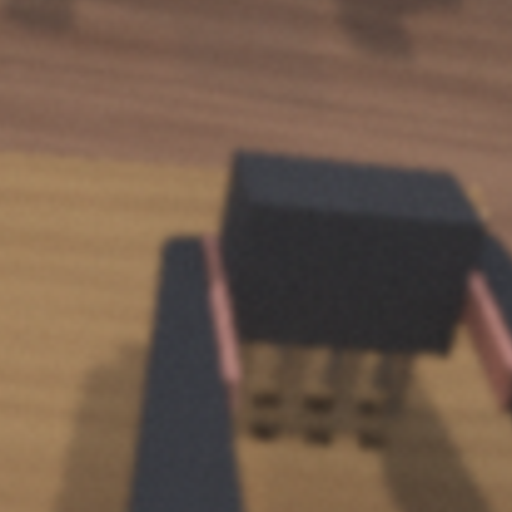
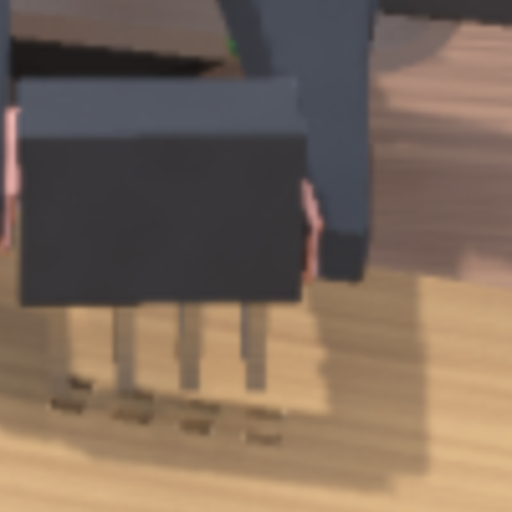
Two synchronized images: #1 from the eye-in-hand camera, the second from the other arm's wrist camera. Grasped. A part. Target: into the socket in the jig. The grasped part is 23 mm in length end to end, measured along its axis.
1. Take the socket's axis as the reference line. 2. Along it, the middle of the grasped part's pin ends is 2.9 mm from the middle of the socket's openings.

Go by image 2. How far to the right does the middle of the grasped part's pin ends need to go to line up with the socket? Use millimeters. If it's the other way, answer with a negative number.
1

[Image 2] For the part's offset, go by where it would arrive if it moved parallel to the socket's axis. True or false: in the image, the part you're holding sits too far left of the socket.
True

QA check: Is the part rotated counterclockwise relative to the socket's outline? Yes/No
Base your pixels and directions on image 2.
Yes

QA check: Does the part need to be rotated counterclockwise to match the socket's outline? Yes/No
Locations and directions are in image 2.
No

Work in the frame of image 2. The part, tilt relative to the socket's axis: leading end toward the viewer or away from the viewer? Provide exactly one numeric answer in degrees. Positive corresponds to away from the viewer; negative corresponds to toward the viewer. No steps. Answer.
6

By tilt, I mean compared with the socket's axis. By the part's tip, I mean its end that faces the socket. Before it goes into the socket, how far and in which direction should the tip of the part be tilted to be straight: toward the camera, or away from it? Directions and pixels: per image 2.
6° toward the camera

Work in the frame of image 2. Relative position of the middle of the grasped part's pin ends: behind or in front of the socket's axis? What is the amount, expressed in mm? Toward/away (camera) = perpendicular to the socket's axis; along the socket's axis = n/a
0 mm
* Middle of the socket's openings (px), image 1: (291, 417)
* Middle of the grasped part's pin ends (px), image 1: (308, 396)
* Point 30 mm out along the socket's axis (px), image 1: (322, 145)
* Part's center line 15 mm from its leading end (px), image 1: (341, 259)
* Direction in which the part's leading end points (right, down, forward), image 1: [-0.13, 0.94, 0.31]
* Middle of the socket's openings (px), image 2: (167, 408)
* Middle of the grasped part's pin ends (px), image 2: (156, 372)
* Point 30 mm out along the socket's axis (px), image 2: (219, 41)
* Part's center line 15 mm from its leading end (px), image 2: (157, 197)
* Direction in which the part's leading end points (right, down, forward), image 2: [0.01, 0.90, 0.44]
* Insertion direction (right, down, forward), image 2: [-0.11, 0.93, 0.35]
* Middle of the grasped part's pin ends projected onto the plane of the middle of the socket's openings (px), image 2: (151, 405)
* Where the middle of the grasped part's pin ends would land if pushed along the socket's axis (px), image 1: (305, 418)

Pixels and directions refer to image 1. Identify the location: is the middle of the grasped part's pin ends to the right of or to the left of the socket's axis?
Right

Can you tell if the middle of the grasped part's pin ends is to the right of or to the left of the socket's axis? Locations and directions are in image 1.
Right
